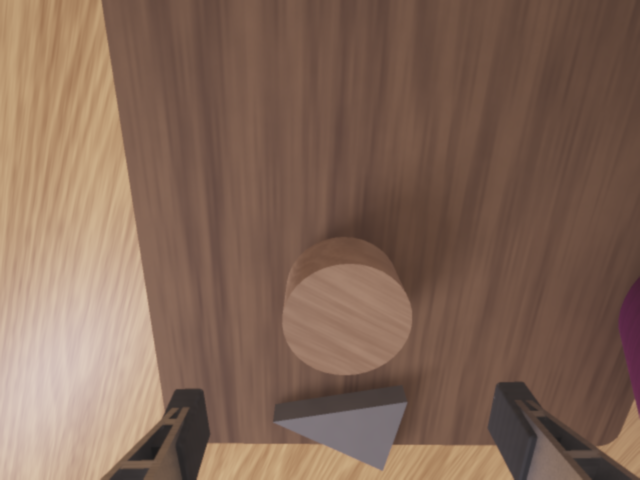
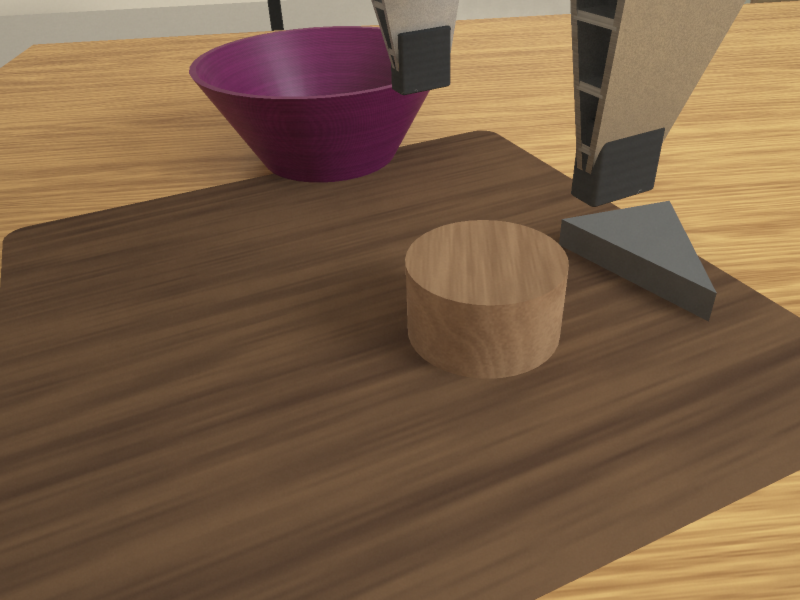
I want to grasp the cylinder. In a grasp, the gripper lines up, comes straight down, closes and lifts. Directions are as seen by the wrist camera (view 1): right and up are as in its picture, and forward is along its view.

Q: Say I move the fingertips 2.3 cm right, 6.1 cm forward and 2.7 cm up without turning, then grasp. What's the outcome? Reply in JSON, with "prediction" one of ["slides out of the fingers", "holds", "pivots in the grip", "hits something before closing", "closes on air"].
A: {"prediction": "hits something before closing"}

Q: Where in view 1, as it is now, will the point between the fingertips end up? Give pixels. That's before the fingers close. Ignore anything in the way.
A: (387, 297)
